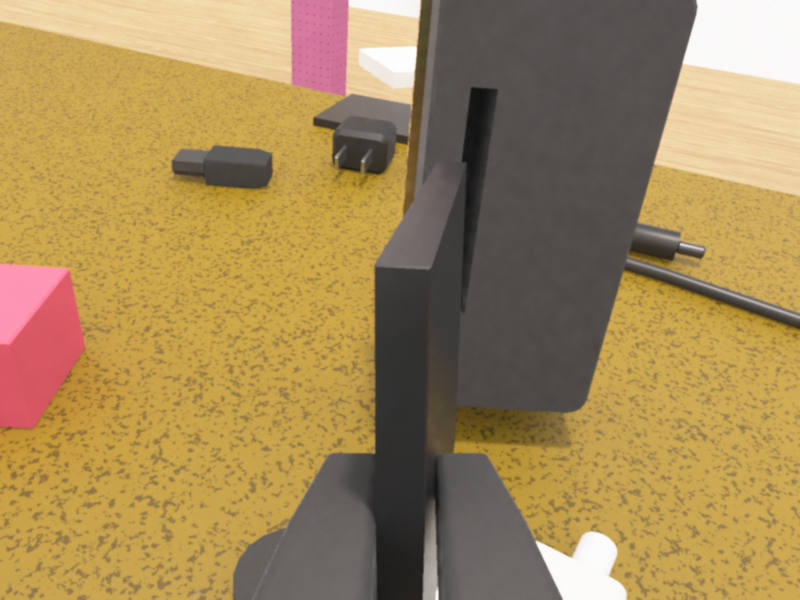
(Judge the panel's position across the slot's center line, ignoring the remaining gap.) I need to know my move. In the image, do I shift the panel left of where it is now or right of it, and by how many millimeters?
Right of it, 7 mm
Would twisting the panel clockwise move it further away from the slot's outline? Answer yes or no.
No
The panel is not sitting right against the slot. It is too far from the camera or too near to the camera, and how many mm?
Too far from the camera, by 3 mm.
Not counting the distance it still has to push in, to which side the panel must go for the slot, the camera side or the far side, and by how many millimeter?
To the camera side, 3 mm.
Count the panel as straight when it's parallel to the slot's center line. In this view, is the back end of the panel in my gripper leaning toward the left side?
Yes
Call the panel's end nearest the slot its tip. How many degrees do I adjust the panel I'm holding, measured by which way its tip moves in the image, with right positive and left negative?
-5°
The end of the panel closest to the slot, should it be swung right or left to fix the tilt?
It should be swung left.
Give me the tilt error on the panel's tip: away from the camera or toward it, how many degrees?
Away from the camera, 15°
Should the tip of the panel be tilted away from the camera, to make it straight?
No
